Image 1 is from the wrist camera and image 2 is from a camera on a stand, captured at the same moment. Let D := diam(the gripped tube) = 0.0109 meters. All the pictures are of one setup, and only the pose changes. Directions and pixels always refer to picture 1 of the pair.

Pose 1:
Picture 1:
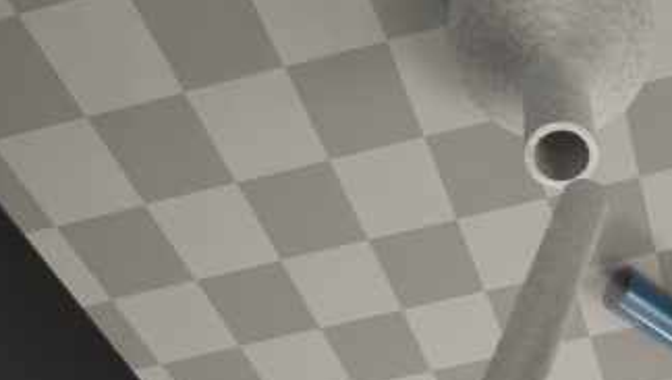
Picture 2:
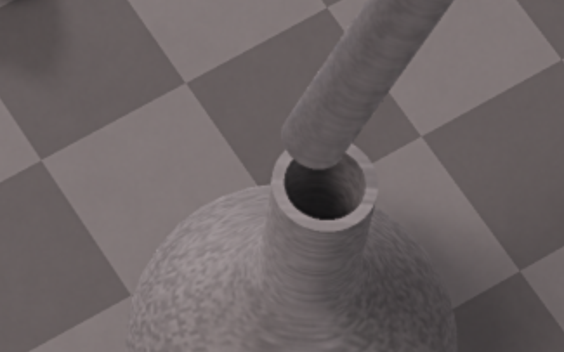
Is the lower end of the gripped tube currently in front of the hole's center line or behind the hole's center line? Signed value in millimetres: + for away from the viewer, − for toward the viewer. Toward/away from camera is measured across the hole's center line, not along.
-1

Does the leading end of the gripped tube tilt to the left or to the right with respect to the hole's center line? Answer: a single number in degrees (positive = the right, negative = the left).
15
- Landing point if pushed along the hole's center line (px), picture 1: (580, 151)
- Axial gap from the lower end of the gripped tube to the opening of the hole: 21 mm

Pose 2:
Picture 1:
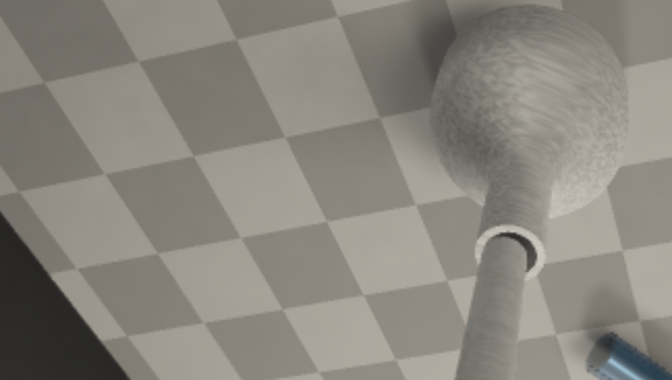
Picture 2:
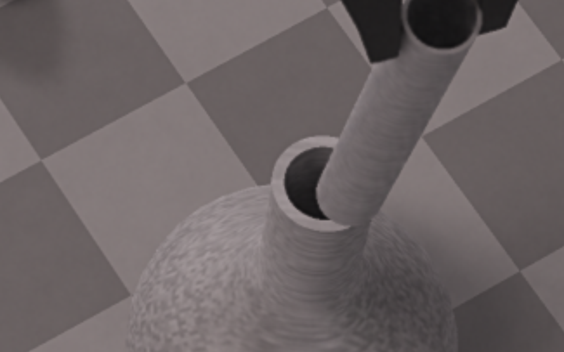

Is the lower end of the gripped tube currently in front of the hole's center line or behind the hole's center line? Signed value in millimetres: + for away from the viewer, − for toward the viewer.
-9

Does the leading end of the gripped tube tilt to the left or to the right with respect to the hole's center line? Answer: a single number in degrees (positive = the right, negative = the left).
0
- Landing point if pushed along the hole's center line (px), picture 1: (509, 224)
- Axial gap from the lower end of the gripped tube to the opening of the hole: 15 mm

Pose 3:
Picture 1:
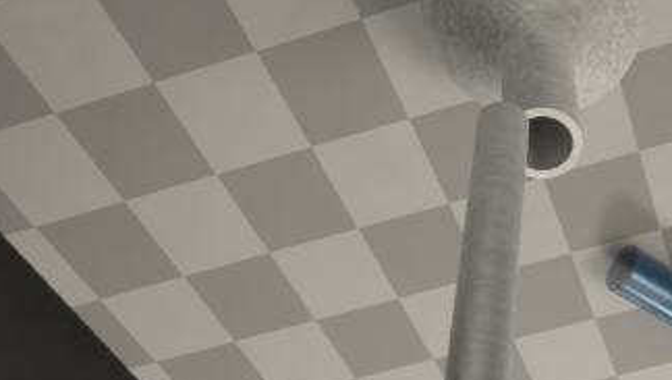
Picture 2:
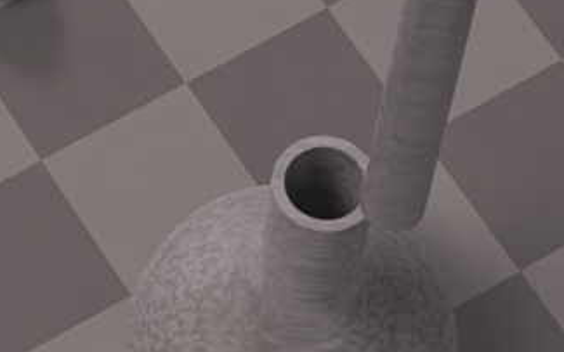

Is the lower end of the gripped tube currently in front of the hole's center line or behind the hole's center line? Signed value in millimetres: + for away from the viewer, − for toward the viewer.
-9

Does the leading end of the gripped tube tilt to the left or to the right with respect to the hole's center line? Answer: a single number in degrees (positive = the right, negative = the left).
4
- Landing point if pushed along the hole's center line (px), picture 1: (503, 106)
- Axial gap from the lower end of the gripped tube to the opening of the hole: 7 mm

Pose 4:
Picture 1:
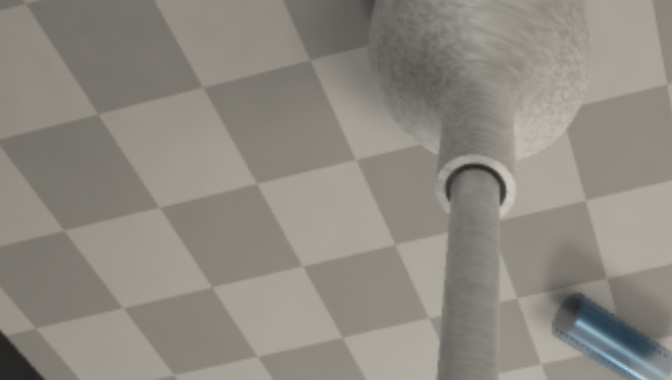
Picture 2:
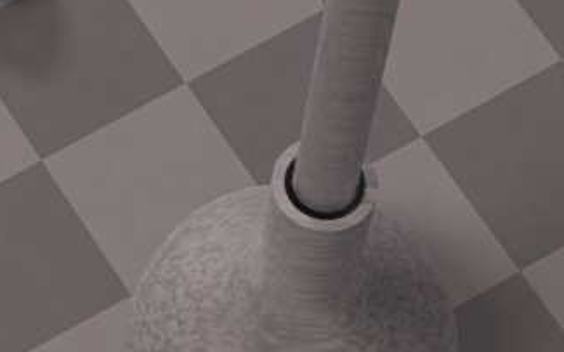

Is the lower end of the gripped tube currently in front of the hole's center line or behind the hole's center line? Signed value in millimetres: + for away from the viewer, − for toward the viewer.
0

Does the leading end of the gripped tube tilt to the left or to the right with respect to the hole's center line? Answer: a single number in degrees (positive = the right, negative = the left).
0
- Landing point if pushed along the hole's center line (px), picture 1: (475, 190)
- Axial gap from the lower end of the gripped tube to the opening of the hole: 0 mm
